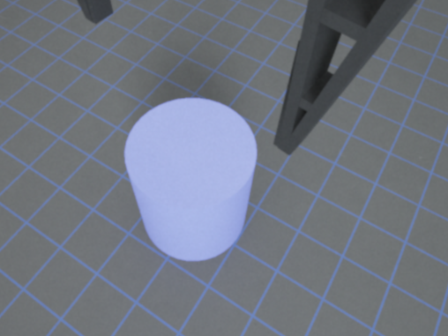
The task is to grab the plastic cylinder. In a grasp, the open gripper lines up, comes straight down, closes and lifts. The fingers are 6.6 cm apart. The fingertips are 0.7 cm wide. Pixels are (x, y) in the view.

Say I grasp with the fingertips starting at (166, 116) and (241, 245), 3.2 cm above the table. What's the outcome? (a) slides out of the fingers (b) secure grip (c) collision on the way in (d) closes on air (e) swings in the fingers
b
